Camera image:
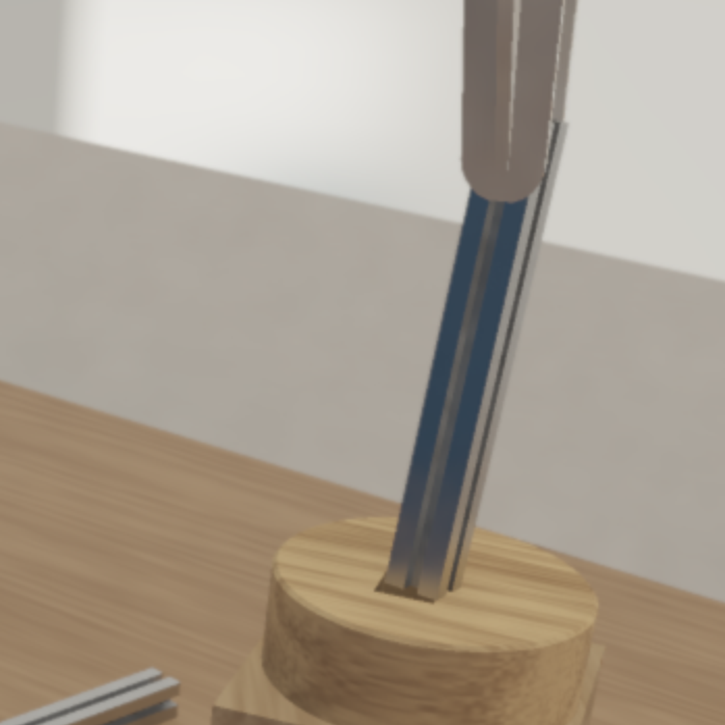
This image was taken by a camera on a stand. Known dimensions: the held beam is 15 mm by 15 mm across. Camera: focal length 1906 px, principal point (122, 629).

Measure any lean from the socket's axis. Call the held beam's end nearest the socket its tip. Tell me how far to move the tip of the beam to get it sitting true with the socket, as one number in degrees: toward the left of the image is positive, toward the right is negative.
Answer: -3.6°

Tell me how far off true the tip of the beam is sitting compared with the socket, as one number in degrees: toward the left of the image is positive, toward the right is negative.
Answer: 3.6°

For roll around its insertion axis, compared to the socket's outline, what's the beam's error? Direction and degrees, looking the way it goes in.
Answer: Clockwise 14.3°

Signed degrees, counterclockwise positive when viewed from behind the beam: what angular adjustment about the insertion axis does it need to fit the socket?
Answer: +14.3

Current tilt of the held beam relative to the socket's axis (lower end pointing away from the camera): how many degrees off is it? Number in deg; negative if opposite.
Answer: -3.8

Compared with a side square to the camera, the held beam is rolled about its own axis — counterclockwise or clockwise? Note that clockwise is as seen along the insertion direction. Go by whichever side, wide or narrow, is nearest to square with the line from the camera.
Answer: Clockwise

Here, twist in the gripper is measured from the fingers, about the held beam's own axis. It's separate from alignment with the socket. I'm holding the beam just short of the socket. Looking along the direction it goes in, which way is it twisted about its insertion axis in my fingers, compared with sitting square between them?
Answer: Clockwise

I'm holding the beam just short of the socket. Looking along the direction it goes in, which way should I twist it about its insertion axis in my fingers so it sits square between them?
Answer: Counterclockwise

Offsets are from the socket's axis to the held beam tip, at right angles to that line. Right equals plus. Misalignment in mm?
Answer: 3 mm

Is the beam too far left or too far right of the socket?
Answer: right

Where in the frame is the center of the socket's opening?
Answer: (409, 586)

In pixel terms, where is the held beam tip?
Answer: (422, 585)

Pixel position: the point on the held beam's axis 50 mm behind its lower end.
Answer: (464, 399)

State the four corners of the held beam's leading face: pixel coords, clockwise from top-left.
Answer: (384, 582), (409, 570), (460, 588), (436, 600)

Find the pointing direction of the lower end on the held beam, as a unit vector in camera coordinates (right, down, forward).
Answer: [-0.15, 0.92, 0.37]

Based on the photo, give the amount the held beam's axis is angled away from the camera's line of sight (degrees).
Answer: 71.2°

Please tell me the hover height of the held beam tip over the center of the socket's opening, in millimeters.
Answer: 1 mm

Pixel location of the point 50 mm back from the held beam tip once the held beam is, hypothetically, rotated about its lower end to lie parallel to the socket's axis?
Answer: (451, 401)

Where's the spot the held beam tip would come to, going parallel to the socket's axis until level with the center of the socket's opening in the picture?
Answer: (422, 588)
